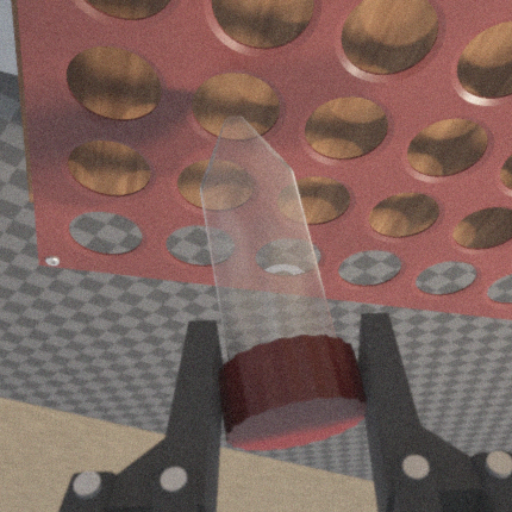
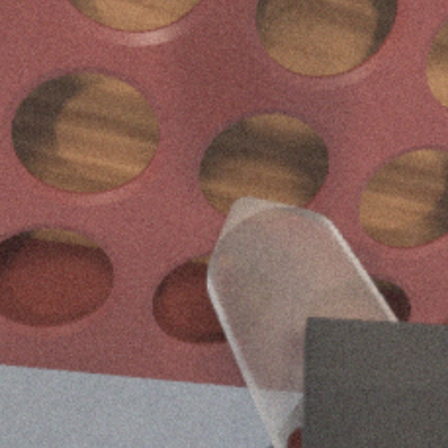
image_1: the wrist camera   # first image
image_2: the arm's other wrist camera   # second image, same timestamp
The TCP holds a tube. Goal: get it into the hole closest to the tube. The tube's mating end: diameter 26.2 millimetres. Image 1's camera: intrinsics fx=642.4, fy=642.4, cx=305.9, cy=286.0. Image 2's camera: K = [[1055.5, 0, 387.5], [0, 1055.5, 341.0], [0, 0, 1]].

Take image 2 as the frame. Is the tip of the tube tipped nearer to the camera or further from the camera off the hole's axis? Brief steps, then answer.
If it were straight, the tube would be seen about 38° from end-on
It's seen about 31° from end-on
Its rear end leans 38 - 31 = 7° nearer to the camera, so its tip points further from the camera
So: further
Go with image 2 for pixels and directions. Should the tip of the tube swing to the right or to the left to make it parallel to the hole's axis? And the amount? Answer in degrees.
6° right
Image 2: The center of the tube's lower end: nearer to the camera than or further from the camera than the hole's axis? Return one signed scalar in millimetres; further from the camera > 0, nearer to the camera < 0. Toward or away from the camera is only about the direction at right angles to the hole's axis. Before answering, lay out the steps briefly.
Image 2: tip at (246, 211), hole at (265, 174)
Image 1: tip at (234, 123), hole at (236, 111)
Let g be the gap along the axis, d the offset away from image 2's camera, and s the offset to the right in image 2
s ≈ -6.0 mm
In image 2 it looks 5.7 mm out along the axis: 0.6 g + 0.8 d + 0.02 s = 5.7
In image 1 it looks -0.4 mm across the axis (right is positive): -0.93 d + 0.38 s = -0.4
Solving: g = 12.4 mm, d = -2.0 mm
So: -2.0
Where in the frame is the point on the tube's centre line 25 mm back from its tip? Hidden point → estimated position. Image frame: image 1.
(248, 190)
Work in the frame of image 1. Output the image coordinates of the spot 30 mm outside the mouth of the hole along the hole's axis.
(235, 183)
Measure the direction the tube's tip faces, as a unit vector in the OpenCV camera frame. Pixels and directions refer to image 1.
[-0.21, -0.85, 0.48]
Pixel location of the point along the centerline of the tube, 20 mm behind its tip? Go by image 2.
(273, 261)
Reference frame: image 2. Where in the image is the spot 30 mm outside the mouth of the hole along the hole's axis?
(296, 266)
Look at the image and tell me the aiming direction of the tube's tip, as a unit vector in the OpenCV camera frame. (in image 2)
[-0.35, -0.55, 0.75]
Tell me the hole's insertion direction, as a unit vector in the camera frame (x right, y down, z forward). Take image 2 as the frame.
[-0.27, -0.69, 0.68]
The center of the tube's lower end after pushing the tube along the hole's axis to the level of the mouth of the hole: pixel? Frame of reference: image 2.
(235, 174)
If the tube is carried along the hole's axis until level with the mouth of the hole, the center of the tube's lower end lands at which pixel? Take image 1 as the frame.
(235, 95)
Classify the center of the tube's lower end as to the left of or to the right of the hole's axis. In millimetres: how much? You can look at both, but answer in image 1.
0.4 mm left
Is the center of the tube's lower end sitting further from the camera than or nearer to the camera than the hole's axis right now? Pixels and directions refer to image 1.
nearer
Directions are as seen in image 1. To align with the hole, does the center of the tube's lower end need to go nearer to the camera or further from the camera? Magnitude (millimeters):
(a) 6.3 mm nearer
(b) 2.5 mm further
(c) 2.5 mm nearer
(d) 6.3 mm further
d
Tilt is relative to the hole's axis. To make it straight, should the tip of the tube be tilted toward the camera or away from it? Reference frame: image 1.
The tip should be tilted 3° away from the camera.
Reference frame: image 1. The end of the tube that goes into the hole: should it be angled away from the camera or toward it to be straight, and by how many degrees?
Away from the camera, 3°
